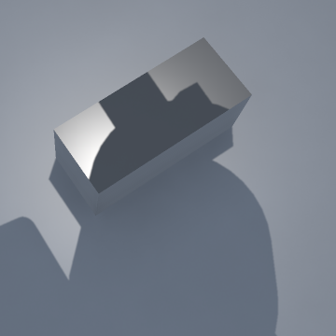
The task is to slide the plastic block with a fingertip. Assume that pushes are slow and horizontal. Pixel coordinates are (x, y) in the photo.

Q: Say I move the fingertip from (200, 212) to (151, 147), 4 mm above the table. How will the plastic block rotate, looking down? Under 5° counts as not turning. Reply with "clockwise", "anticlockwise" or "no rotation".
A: no rotation
